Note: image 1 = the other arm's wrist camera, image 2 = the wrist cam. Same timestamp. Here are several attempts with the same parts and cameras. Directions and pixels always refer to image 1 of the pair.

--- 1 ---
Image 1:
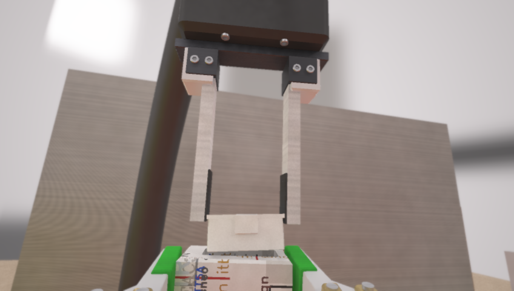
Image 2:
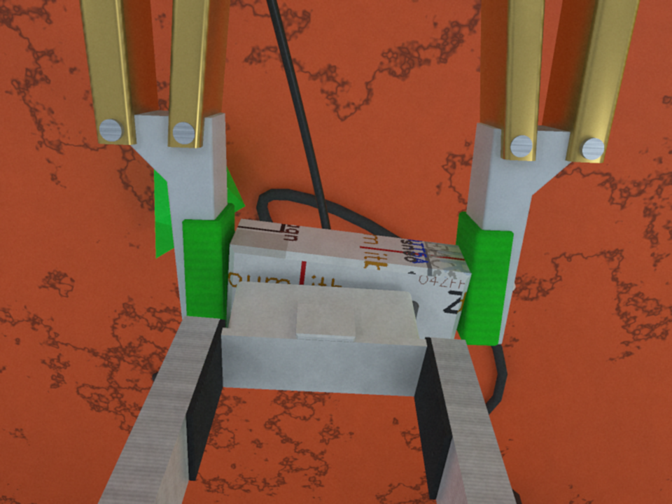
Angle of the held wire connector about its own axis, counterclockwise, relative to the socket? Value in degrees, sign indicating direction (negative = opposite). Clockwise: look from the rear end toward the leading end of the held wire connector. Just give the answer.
2

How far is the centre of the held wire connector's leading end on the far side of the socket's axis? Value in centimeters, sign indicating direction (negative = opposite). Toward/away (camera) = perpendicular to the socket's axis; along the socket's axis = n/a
-0.33
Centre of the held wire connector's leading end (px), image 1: (245, 249)
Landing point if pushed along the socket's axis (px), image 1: (245, 254)

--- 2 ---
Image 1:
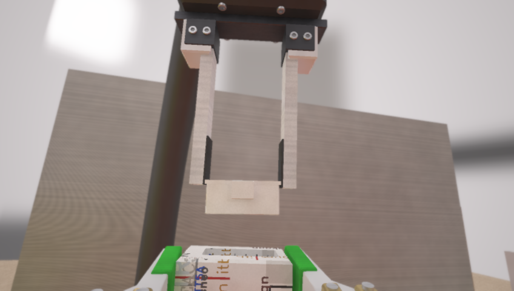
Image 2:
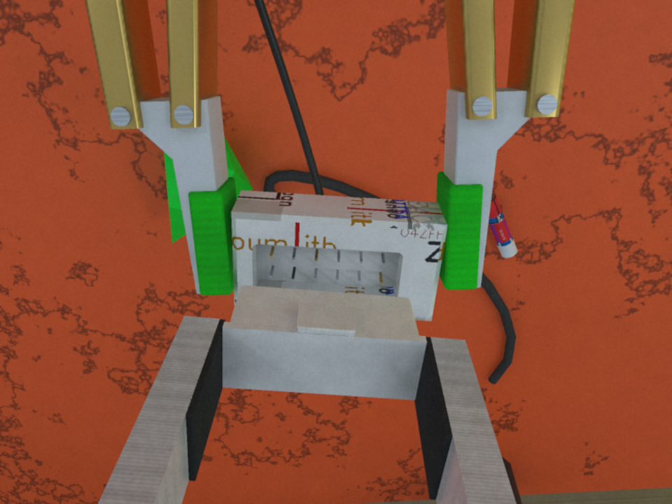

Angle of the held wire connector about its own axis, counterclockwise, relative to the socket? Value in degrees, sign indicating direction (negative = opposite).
-2

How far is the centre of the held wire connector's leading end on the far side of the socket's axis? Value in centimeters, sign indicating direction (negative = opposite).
0.00
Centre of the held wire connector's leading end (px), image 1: (242, 212)
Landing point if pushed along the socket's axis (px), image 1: (240, 252)

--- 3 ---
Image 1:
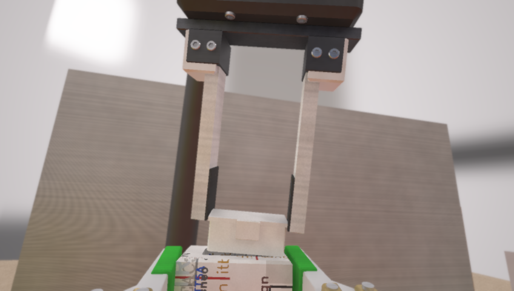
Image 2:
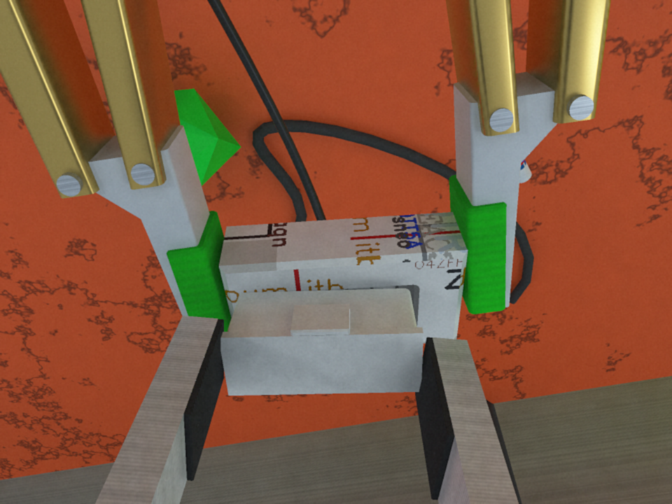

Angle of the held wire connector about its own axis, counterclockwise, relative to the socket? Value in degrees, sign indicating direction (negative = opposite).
-1

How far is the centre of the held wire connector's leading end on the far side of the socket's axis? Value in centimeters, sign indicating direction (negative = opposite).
-0.14
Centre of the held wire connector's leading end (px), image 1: (245, 248)
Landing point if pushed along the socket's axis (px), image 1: (245, 253)

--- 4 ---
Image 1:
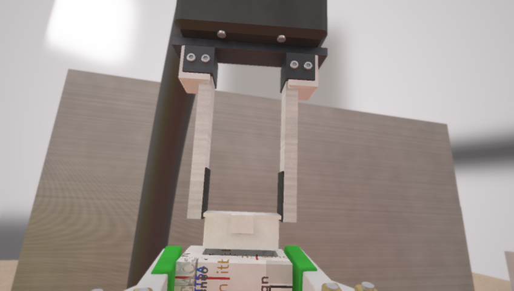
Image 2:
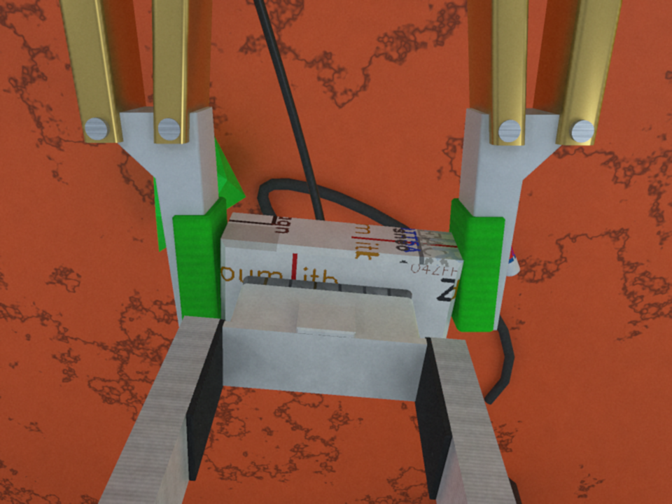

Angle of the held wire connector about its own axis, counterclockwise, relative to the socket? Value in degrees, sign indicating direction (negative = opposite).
0

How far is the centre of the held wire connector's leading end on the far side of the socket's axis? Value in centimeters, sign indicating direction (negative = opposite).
0.00
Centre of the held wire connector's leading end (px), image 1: (240, 246)
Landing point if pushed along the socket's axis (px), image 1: (240, 252)

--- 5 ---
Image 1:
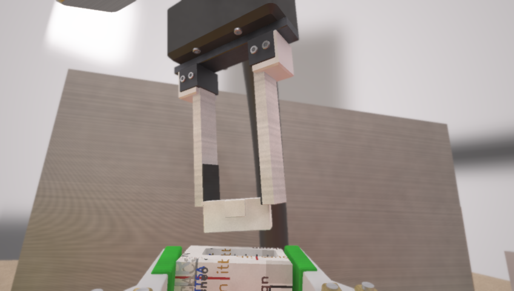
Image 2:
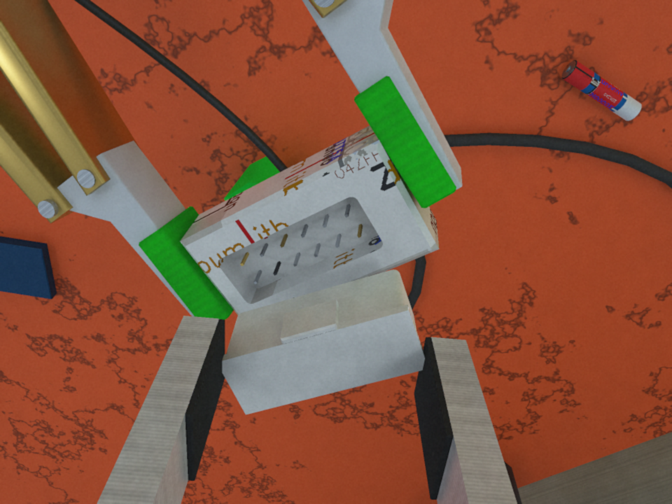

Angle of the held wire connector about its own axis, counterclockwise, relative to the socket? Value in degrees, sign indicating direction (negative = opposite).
-11

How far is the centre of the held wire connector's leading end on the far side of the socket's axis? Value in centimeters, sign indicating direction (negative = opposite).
1.30
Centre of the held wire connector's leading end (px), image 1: (239, 229)
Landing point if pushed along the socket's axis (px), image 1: (238, 246)
